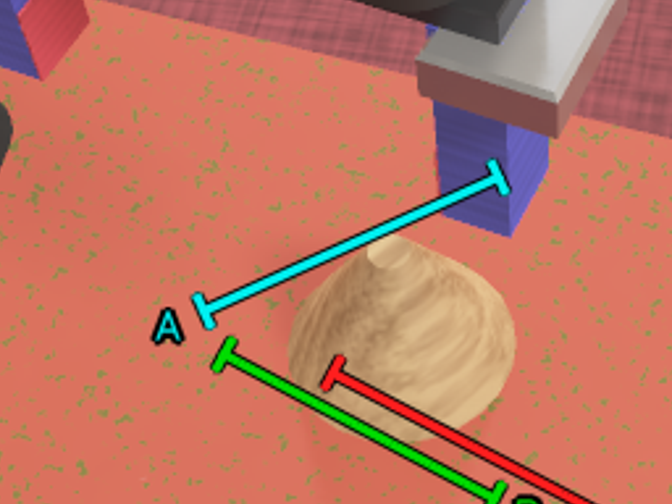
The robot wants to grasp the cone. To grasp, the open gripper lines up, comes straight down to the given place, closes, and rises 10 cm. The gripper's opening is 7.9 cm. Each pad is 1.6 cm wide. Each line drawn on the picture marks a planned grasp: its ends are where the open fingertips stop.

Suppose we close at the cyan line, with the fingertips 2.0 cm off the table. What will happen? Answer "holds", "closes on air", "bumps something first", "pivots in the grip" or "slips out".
slips out
